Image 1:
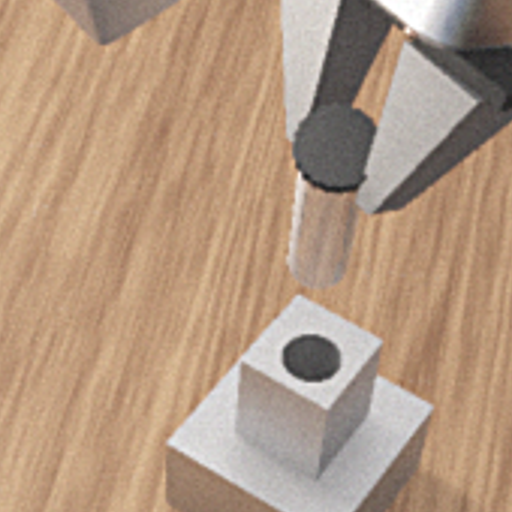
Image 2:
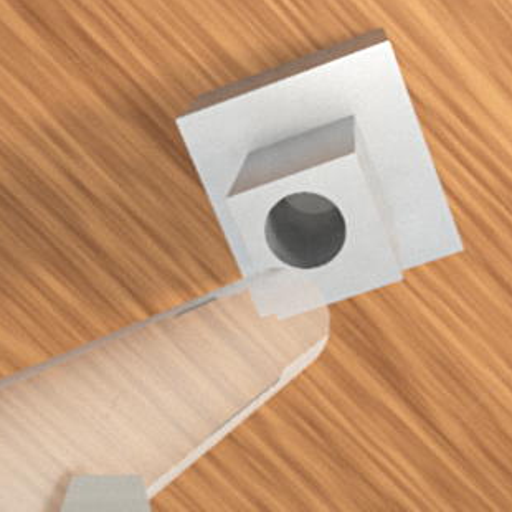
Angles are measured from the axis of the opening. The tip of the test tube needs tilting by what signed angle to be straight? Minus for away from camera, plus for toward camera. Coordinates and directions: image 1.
+22°
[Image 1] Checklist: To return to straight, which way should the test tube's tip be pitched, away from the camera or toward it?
The tip should be pitched 22° toward the camera.
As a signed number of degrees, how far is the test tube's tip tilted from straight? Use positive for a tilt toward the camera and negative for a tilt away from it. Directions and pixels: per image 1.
-22°
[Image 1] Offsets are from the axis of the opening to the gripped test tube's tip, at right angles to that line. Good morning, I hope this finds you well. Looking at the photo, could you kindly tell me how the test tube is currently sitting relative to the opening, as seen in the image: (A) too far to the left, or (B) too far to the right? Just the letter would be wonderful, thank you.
A
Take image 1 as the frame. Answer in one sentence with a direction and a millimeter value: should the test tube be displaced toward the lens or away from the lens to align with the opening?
It should be displaced 3.9 mm away from the lens.
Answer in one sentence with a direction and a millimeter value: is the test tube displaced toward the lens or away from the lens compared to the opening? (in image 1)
It is displaced 3.9 mm toward the lens.
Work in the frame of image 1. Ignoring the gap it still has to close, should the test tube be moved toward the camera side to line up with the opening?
No
